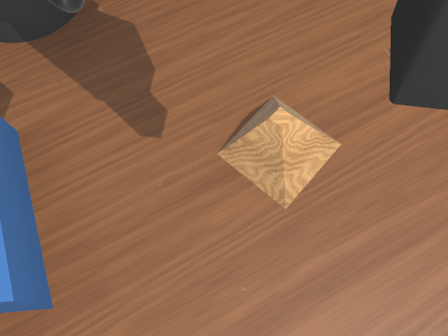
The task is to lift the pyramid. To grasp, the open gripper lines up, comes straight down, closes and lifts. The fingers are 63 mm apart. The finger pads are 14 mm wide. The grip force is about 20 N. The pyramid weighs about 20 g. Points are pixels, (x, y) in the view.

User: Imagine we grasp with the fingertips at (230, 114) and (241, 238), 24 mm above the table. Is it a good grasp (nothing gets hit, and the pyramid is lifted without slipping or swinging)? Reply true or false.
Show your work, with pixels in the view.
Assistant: Way in: clear.
Between the pads: nothing. They close 3 mm to the side of it.
Answer: false
